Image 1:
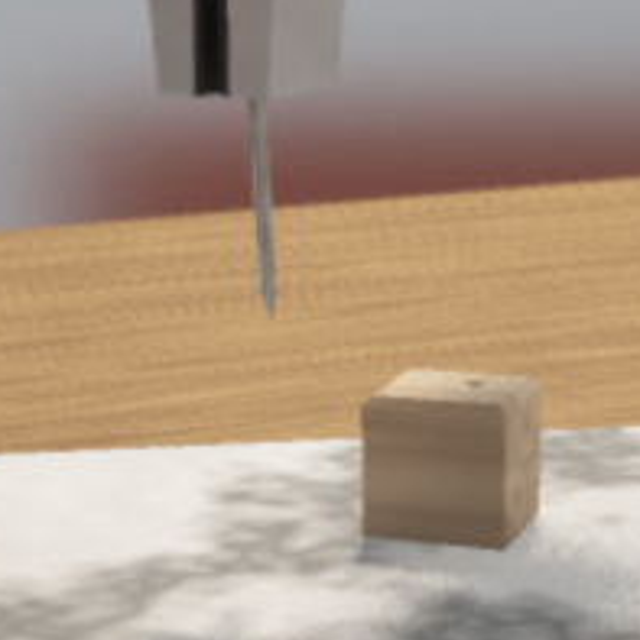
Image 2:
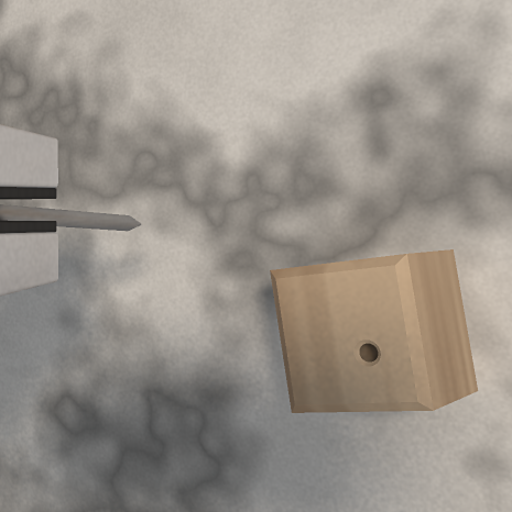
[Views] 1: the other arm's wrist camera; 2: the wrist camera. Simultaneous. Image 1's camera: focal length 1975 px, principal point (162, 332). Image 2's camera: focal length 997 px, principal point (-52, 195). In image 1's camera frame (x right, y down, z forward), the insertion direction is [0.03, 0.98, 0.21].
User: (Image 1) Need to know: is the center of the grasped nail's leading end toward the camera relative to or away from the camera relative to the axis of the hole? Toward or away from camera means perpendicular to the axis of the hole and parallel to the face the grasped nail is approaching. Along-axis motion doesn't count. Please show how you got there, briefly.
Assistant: Image 1: leading end at (270, 319), hole at (473, 382)
Image 2: leading end at (140, 224), hole at (367, 353)
Let g be the gap along the axis, d the offset away from image 1's camera, and s the offset to the right in image 1
s ≈ -31.3 mm
In image 1 it looks 9.5 mm out along the axis: 0.97 g + 0.24 d + 0.01 s = 9.5
In image 2 it looks 25.5 mm out along the axis: 0.37 g - 0.92 d - 0.12 s = 25.5
Solving: g = 14.5 mm, d = -17.8 mm
=> toward
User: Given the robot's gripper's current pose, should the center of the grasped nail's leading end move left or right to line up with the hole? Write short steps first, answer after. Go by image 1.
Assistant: Leading end at (270, 319), hole at (473, 382)
Gap along the axis ≈ 14.6 mm
Pushed straight in, it lands at (273, 412)
Its miss has a component of 201.0 px left
Scale that way ≈ 6.43 px/mm
Offset = 201.0 / 6.43 = 31.3 mm
=> right
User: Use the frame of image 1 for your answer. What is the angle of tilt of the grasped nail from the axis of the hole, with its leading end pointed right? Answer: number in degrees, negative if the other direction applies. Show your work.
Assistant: Leading end at (270, 319)
30 mm back along its center line: (257, 122)
If it were straight, that would be at (266, 122)
The difference has a component of 9.3 px left
At about 6.74 px/mm, that's 9.3 / 6.74 = 1.4 mm
Its rear end leans asin(1.4 / 30) = 3° that way, so its leading end points right
=> 3
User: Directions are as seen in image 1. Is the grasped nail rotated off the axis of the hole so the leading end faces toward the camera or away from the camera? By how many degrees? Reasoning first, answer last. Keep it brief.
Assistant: If it were straight, the grasped nail would be seen about 78° from end-on
It's seen about 80° from end-on
Its rear end leans 80 - 78 = 2° away from the camera, so its leading end points toward the camera
=> toward, 2°
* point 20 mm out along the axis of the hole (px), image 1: (473, 260)
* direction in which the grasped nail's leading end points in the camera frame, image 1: [0.08, 0.98, 0.18]
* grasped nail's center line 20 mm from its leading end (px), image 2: (65, 218)
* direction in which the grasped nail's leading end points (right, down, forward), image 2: [0.69, 0.06, 0.72]
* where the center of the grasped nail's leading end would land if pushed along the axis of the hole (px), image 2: (186, 223)
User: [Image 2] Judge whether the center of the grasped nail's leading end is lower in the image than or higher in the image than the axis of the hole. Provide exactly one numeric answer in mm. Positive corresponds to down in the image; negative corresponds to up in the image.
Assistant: -24.0
